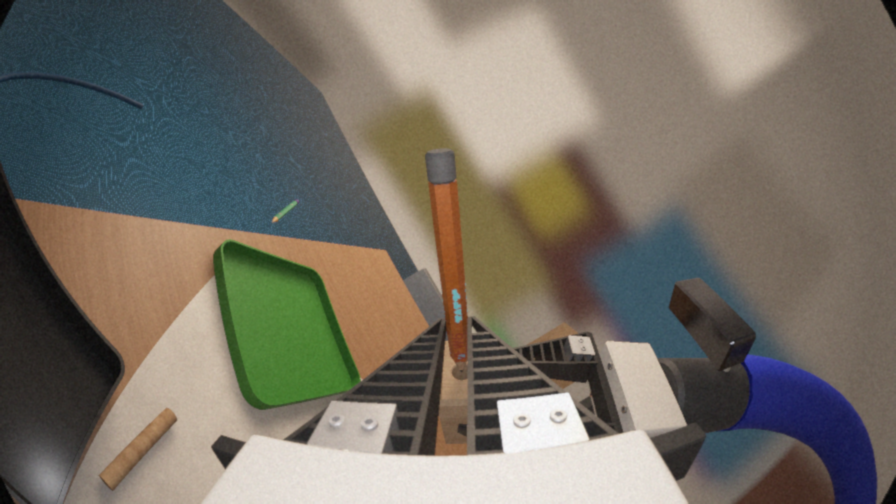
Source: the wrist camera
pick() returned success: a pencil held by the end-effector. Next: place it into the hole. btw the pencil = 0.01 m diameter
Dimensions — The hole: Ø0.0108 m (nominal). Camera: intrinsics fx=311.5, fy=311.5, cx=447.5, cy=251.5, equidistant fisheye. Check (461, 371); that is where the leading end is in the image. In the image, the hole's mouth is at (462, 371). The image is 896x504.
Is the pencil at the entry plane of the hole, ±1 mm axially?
yes
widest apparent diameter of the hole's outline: 21 px
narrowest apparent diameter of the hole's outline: 16 px
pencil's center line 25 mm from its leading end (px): (458, 337)
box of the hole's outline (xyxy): [451, 363, 472, 379]
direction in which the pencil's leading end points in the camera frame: [0.09, 0.88, 0.47]

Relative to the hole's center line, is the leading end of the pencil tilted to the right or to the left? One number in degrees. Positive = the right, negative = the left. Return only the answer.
0
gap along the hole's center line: 0.2 mm
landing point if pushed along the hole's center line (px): (461, 371)
